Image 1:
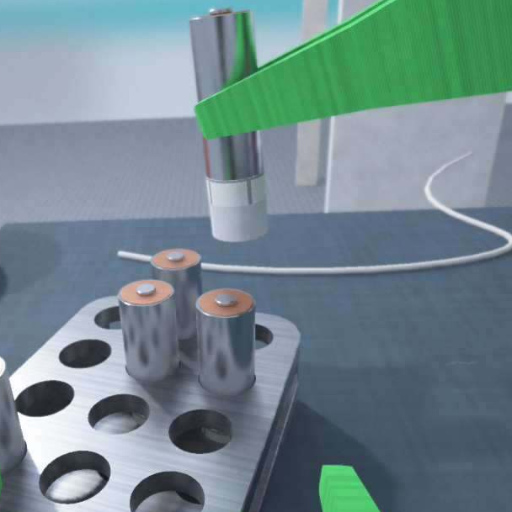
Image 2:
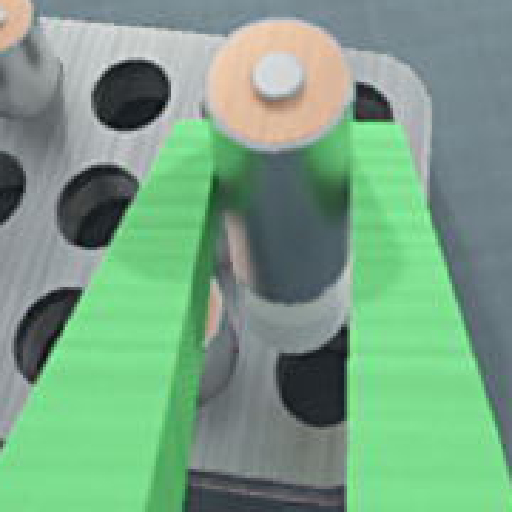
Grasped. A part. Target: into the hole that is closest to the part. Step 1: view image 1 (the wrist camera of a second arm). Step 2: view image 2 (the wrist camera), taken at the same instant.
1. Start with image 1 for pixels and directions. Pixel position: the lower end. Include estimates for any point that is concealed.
(240, 232)
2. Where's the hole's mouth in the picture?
(247, 336)
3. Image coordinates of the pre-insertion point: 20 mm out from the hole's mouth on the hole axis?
(247, 288)
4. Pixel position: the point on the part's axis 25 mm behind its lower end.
(233, 156)
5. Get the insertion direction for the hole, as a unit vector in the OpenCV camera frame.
[0.05, 0.88, 0.47]
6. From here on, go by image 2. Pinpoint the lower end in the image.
(295, 294)
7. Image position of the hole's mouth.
(322, 371)
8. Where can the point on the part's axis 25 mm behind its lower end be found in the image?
(290, 227)
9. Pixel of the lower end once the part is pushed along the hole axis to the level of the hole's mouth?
(304, 361)
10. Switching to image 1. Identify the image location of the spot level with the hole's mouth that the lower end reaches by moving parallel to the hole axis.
(241, 341)
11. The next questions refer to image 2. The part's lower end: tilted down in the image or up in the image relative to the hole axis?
down
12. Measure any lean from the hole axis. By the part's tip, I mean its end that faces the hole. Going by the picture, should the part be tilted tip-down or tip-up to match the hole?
tip-up
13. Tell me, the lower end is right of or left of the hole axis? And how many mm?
3.6 mm left
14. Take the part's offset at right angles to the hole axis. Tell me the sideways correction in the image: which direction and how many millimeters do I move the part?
Right, 3.6 mm
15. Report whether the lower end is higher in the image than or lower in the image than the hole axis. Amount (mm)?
1.8 mm higher
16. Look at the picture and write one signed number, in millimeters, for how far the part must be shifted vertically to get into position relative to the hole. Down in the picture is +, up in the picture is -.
+1.8 mm
